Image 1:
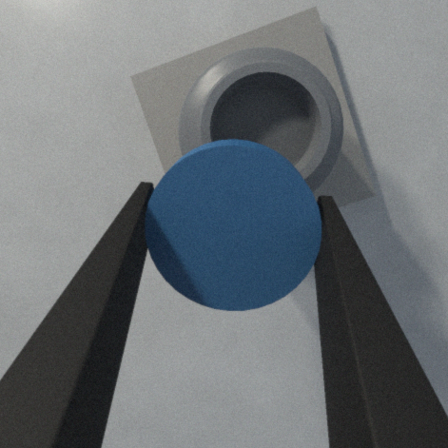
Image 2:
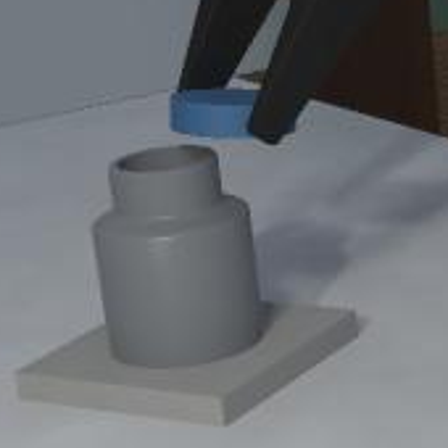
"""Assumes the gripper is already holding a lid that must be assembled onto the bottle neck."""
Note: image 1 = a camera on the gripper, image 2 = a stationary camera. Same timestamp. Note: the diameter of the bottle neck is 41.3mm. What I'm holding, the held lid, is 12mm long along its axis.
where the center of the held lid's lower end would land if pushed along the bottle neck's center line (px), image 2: (235, 145)
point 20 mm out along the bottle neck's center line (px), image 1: (272, 124)
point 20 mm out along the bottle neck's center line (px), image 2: (154, 106)
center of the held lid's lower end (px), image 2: (233, 128)
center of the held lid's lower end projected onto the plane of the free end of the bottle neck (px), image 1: (232, 214)
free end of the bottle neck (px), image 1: (265, 128)
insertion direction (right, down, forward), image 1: [0.07, -0.10, 0.99]
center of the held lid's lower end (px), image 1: (232, 218)

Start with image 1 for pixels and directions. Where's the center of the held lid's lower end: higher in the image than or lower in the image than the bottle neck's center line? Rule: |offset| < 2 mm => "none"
lower
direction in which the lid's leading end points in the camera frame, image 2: [-0.01, 0.96, 0.26]
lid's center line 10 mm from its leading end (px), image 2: (233, 102)
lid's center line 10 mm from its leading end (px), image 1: (231, 230)

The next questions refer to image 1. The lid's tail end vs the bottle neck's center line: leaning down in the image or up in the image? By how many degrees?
down, 9 deg

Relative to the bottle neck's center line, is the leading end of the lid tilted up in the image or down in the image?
up
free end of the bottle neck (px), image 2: (162, 159)

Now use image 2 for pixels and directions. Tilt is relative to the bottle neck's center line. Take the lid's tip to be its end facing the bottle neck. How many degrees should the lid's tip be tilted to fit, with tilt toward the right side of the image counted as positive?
8°
